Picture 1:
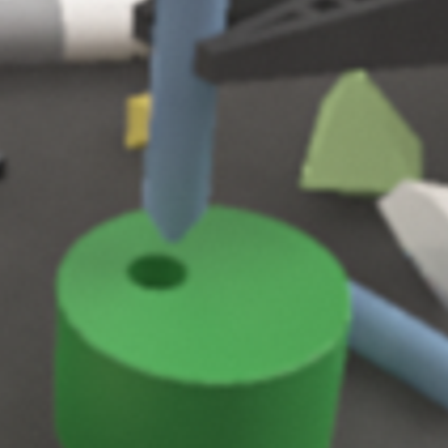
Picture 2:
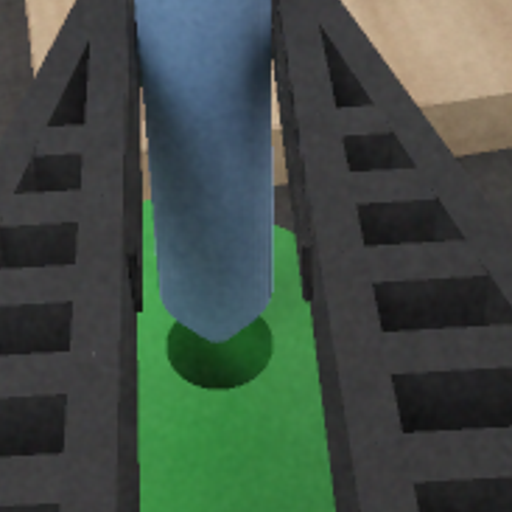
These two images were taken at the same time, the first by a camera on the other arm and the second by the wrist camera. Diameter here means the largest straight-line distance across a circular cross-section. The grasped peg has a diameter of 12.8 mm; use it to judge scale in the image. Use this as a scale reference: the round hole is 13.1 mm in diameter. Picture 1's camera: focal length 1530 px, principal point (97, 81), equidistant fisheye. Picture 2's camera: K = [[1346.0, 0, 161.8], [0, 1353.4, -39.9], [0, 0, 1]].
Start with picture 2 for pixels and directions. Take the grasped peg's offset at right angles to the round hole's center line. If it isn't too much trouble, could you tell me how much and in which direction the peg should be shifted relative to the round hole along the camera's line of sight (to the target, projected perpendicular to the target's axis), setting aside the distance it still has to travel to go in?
3.4 mm away from the camera

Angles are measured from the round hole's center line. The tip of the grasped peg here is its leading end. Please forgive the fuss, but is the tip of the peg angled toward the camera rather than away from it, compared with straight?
No

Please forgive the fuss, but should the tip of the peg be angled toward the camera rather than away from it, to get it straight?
Yes
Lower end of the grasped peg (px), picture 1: (172, 237)
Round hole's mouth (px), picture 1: (157, 272)
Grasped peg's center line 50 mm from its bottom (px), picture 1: (190, 10)
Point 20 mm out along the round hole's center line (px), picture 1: (162, 189)
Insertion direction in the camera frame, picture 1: [-0.03, 0.88, 0.48]
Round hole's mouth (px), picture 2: (219, 344)
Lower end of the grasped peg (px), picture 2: (217, 328)
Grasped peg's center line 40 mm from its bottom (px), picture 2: (206, 71)
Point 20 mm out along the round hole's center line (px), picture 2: (211, 229)
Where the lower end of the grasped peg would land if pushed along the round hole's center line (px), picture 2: (220, 367)
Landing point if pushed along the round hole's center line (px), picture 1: (170, 266)

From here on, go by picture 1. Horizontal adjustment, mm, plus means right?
-2.6 mm

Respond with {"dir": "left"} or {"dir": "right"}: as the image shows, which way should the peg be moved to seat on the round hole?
{"dir": "left"}
